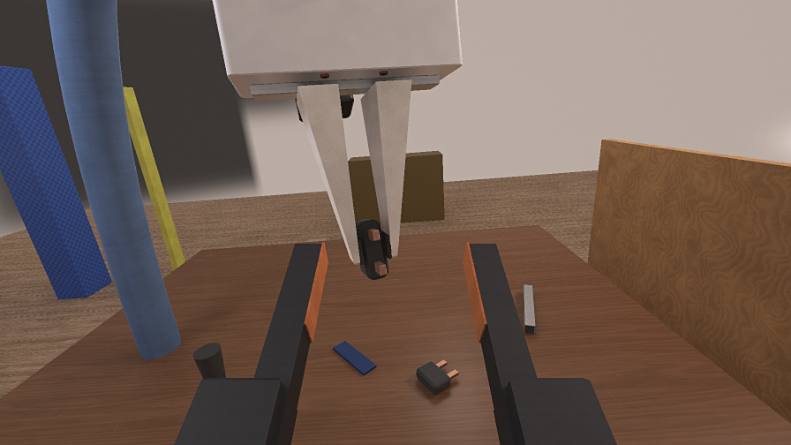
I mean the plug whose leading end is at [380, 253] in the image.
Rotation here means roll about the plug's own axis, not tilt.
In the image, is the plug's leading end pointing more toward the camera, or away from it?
Toward
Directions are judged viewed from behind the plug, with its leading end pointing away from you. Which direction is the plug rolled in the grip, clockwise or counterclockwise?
Clockwise
